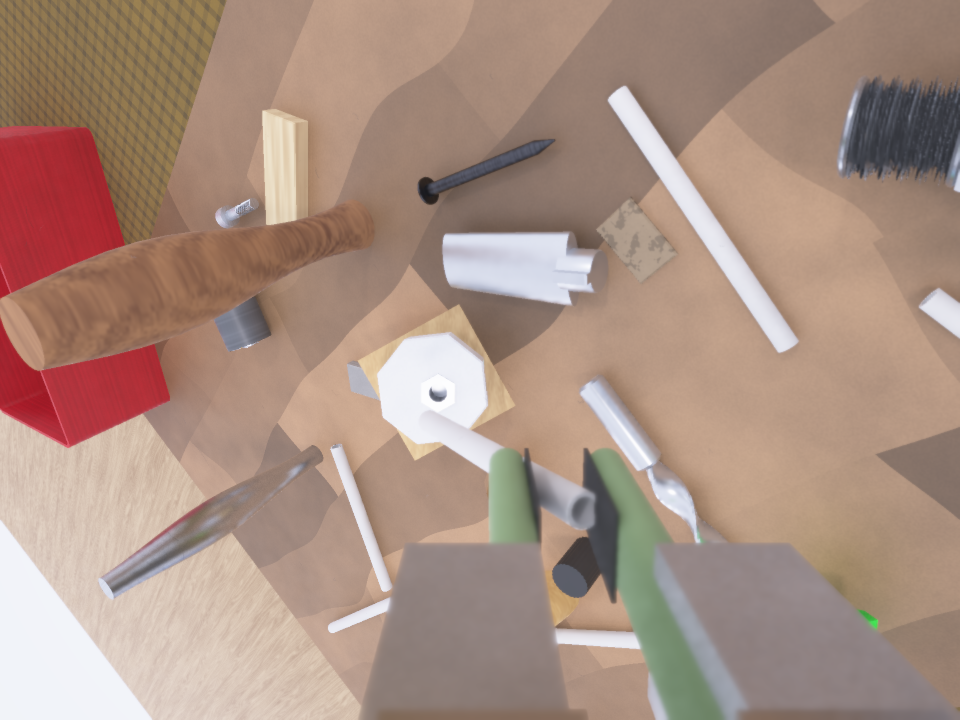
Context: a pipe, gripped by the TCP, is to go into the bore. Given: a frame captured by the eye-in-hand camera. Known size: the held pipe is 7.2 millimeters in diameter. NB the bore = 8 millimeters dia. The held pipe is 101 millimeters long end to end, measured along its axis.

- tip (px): (429, 421)
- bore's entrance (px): (438, 393)
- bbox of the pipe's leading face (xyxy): [418, 410, 439, 432]
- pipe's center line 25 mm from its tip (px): (453, 435)
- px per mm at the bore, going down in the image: 2.4
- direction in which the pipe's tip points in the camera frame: [-0.36, -0.08, 0.93]
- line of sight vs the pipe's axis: 19 deg
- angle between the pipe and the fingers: 22 deg
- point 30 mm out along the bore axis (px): (431, 404)
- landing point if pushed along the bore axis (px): (443, 392)
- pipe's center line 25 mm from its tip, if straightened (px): (421, 437)

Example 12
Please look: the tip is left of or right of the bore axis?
right

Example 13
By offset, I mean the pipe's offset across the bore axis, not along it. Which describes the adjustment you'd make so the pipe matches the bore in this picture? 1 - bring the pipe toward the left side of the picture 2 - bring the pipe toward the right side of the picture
1

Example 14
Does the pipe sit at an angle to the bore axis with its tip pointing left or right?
left

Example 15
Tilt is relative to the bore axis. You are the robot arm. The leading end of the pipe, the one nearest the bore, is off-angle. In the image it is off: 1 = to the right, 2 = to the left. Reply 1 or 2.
2
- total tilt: 21 deg
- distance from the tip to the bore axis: 2.2 mm
